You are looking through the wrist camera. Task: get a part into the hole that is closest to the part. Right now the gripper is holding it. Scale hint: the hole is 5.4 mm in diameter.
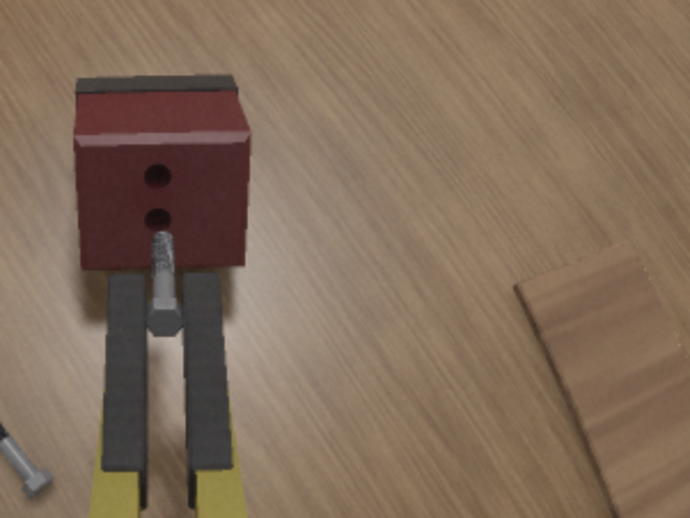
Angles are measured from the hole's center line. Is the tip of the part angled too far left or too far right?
Too far right
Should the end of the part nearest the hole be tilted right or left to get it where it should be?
left
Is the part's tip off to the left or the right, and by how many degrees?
The right, 2.3°
